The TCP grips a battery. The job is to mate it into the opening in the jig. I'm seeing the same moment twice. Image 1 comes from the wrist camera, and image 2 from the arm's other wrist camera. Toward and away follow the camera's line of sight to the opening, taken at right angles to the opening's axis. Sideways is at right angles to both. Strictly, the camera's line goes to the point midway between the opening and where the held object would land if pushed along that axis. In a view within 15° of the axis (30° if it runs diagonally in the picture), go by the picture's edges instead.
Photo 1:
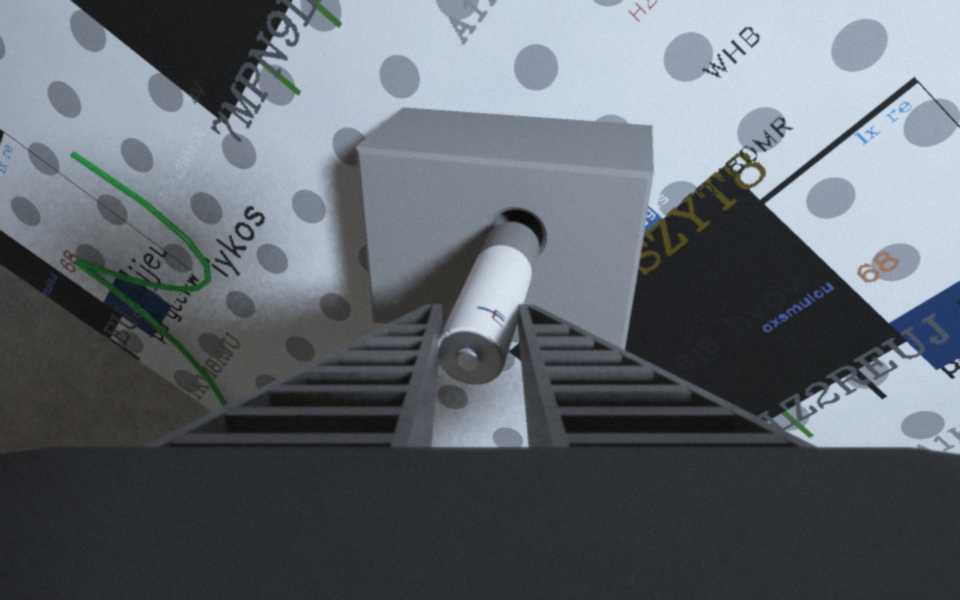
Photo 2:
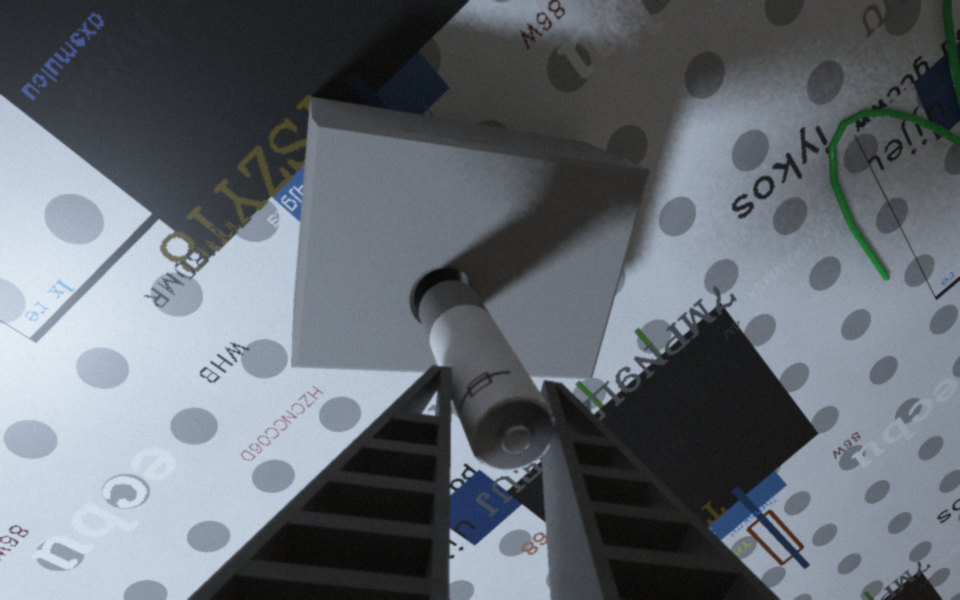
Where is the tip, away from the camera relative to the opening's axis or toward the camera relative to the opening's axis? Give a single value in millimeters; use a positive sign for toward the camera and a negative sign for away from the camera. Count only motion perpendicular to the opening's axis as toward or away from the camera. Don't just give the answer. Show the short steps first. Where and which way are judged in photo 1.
Photo 1: tip at [512, 245], opening at [516, 236]
Photo 2: tip at [449, 308], opening at [445, 298]
Let g be the gap along the axis, d the offset away from photo 1's camera, and s the offset to the right in photo 1
s ≈ 0.2 mm
In photo 1 it looks 2.7 mm out along the axis: 0.46 g + 0.89 d = 2.7
In photo 2 it looks 2.6 mm out along the axis: 0.44 g - 0.57 d - 0.69 s = 2.6
Solving: g = 6.1 mm, d = -0.1 mm
Final answer: +0.1
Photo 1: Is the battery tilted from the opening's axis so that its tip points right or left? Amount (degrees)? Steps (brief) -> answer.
Tip at [512, 245]
50 mm back along its center line: [469, 357]
If it were straight, that would be at [469, 357]
The difference has a component of 0.5 px left
At about 4.99 px/mm, that's 0.5 / 4.99 = 0.1 mm
Its rear end leans asin(0.1 / 50) = 0° that way
Final answer: 0°
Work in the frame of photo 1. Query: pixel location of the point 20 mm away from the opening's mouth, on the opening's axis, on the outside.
[502, 271]
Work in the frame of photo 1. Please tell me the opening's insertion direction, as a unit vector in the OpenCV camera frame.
[0.22, -0.52, 0.83]
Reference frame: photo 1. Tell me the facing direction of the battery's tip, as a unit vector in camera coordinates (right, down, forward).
[0.22, -0.52, 0.83]
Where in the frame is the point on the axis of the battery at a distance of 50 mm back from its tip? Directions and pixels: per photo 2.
[514, 436]
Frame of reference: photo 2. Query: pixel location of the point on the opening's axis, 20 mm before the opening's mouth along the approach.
[464, 335]
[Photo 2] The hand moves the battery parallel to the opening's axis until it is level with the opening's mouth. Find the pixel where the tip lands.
[444, 298]
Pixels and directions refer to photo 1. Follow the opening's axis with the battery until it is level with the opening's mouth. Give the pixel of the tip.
[516, 235]
